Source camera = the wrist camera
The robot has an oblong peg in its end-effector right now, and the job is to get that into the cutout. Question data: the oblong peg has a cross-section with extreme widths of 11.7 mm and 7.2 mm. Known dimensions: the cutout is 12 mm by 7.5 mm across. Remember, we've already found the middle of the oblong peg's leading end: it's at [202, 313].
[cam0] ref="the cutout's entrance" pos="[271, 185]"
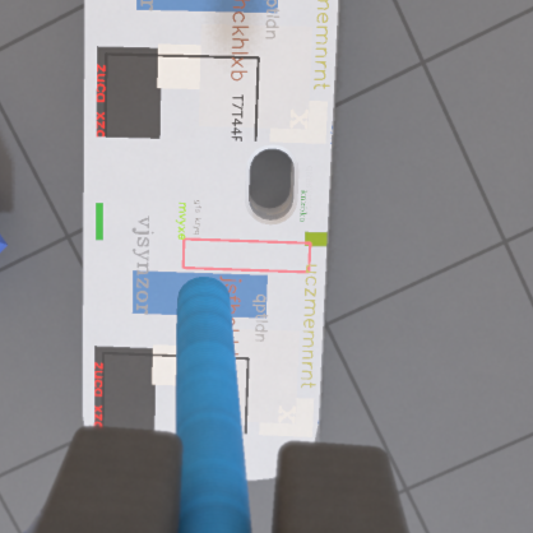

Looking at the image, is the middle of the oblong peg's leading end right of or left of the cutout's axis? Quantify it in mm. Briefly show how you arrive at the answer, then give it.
Tip at [202, 313], cutout at [271, 185]
Gap along the axis ≈ 32.1 mm
Pushed straight in, it lands at [212, 268]
Its miss has a component of 58.8 px left
Scale that way ≈ 6.01 px/mm
Offset = 58.8 / 6.01 = 9.8 mm
So: left, 9.8 mm
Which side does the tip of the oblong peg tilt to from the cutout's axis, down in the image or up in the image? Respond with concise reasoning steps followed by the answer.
Tip at [202, 313]
30 mm back along its center line: [208, 446]
If it were straight, that would be at [189, 378]
The difference has a component of 70.8 px down in the image
At about 8.83 px/mm, that's 70.8 / 8.83 = 8.0 mm
Its tail end leans asin(8.0 / 30) = 15° that way, so its tip points up in the image
So: up
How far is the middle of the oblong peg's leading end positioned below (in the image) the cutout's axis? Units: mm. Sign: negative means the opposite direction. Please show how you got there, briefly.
Tip at [202, 313], cutout at [271, 185]
Gap along the axis ≈ 32.1 mm
Pushed straight in, it lands at [212, 268]
Its miss has a component of 83.6 px down in the image
Scale that way ≈ 5.94 px/mm
Offset = 83.6 / 5.94 = 14.1 mm
So: 14.1
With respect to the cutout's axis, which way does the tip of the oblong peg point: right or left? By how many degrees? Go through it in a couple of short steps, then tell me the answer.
Tip at [202, 313]
30 mm back along its center line: [208, 446]
If it were straight, that would be at [189, 378]
The difference has a component of 18.7 px right
At about 9.21 px/mm, that's 18.7 / 9.21 = 2.0 mm
Its tail end leans asin(2.0 / 30) = 4° that way, so its tip points left
So: left, 4 degrees
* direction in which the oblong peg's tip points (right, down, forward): [-0.02, -0.42, 0.91]
